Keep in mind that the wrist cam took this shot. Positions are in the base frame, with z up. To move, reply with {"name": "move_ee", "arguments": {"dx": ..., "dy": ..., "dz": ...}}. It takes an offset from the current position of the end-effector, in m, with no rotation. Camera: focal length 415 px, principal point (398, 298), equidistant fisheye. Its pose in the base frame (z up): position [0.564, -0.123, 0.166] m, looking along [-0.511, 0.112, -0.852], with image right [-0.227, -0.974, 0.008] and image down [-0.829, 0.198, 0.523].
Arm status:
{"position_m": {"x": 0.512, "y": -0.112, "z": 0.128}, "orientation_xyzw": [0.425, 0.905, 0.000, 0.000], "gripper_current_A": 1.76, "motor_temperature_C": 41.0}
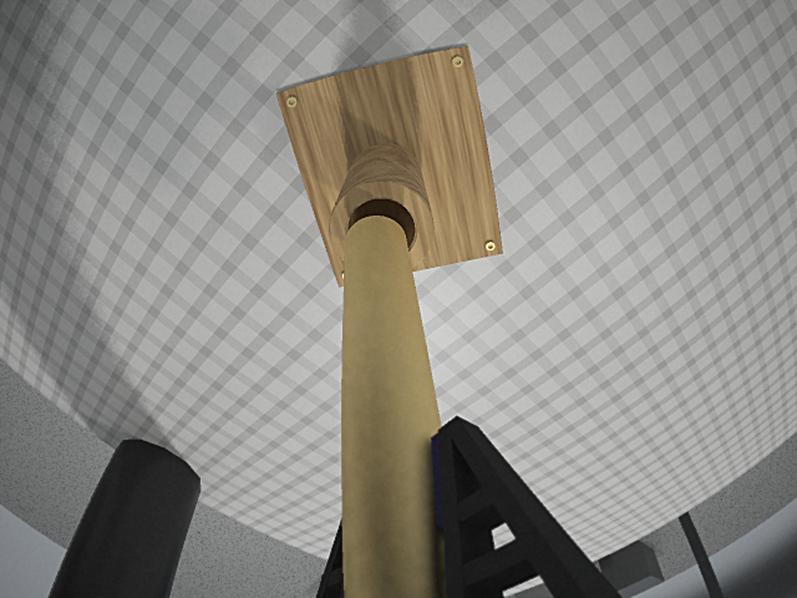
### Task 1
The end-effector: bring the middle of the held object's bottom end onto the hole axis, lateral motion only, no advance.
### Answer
{"name": "move_ee", "arguments": {"dx": -0.001, "dy": -0.001, "dz": 0.000}}
